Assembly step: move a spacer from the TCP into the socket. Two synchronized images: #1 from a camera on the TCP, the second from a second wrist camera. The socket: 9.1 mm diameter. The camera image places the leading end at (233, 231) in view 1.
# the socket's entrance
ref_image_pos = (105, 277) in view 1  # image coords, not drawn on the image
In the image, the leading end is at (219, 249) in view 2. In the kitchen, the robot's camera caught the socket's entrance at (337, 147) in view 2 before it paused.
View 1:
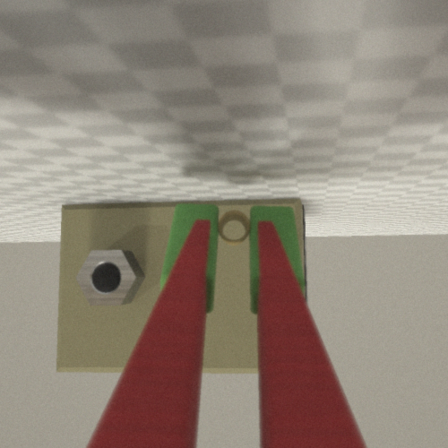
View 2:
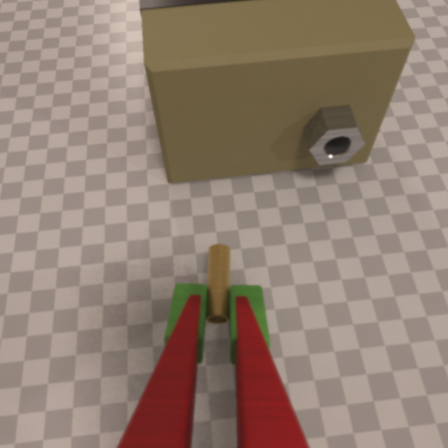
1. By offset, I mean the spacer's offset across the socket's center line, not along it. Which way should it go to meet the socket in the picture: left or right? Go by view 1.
Left

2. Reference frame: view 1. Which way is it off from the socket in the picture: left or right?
Right

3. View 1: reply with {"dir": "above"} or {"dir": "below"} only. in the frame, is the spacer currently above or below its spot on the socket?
{"dir": "above"}

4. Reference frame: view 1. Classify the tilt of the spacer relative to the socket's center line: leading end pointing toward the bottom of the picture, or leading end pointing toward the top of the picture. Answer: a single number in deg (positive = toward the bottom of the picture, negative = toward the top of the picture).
-1

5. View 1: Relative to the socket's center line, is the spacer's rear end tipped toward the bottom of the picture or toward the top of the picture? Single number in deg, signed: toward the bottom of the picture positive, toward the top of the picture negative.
+1
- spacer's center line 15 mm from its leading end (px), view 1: (234, 228)
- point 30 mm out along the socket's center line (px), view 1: (64, 280)
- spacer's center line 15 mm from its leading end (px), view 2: (218, 291)
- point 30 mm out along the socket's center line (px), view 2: (361, 221)
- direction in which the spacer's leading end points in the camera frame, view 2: [0.02, -0.87, 0.50]
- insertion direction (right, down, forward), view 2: [-0.12, -0.87, 0.48]
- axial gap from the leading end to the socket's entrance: 27 mm
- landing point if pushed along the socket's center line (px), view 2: (210, 182)
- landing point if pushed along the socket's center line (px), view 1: (246, 236)

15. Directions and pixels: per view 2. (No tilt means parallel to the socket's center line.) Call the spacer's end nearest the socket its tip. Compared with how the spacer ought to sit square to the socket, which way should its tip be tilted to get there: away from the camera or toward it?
Toward it

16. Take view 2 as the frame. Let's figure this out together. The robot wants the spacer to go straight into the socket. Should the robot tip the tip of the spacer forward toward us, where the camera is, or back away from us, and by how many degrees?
Forward toward us, 3 degrees.
